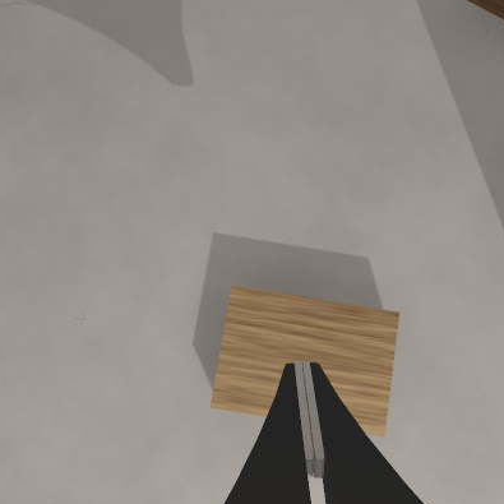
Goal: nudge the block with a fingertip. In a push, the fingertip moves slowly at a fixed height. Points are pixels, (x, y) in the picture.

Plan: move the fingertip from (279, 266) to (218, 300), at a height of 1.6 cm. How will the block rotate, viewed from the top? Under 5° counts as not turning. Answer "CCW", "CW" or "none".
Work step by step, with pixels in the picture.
In the picture, it goes mostly left.
The center of mass is at (304, 357).
The push's line passes above the center of mass.
Pushing left, above the center of mass, turns it counterclockwise.
Answer: CCW
